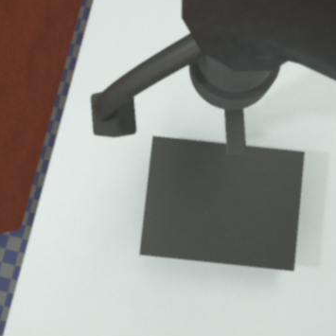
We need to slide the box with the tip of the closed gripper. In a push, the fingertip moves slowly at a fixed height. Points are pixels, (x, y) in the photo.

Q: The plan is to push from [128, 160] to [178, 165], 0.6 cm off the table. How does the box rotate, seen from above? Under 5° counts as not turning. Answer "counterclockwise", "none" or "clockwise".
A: clockwise
